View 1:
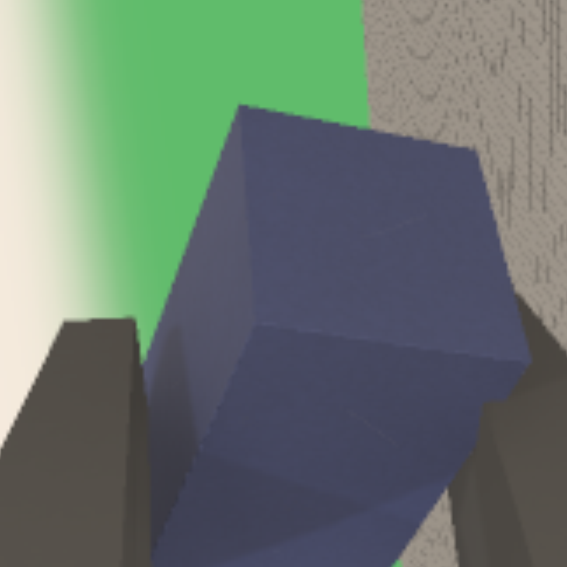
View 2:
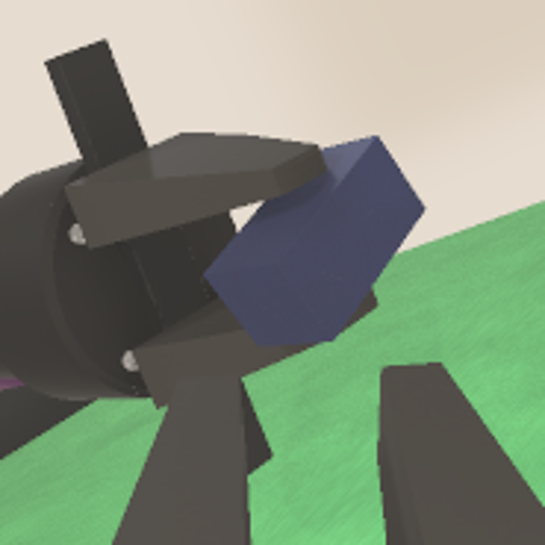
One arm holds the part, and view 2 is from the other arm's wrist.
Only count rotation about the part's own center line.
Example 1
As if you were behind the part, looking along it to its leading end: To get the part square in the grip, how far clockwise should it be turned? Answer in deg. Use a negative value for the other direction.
-18
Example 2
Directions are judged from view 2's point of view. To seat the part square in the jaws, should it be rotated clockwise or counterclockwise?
Clockwise
